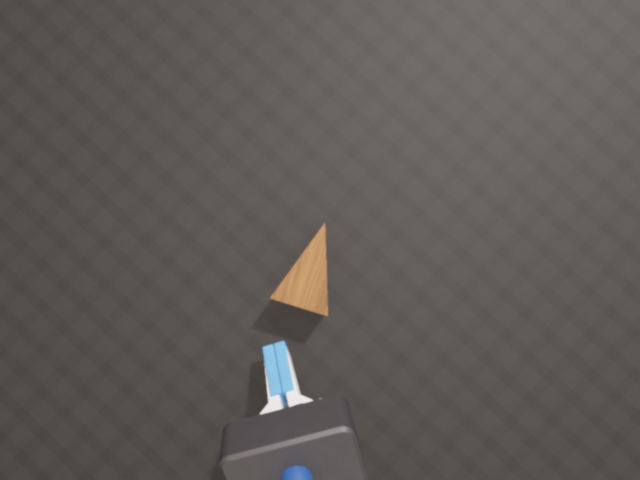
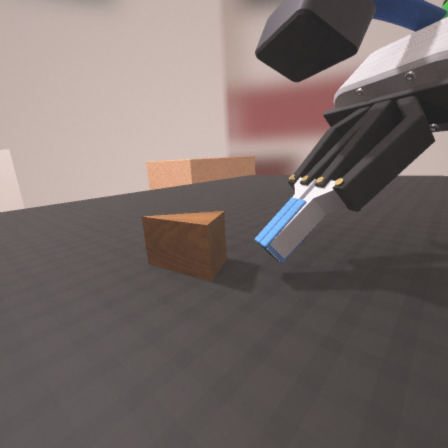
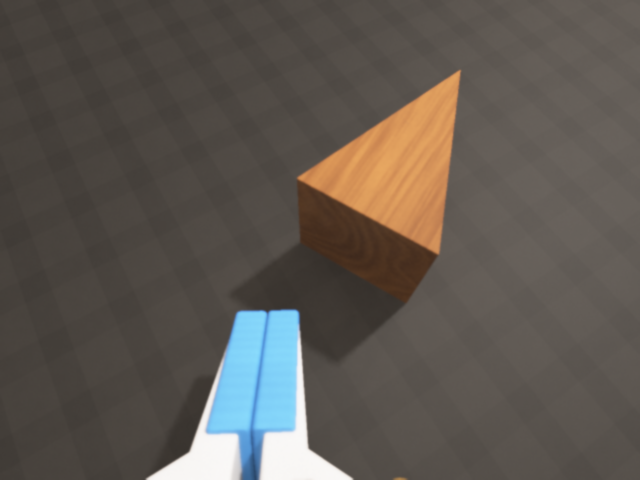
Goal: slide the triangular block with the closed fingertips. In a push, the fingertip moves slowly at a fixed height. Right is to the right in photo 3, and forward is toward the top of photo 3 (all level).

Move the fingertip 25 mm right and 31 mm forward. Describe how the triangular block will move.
It slides along with almost no turn.
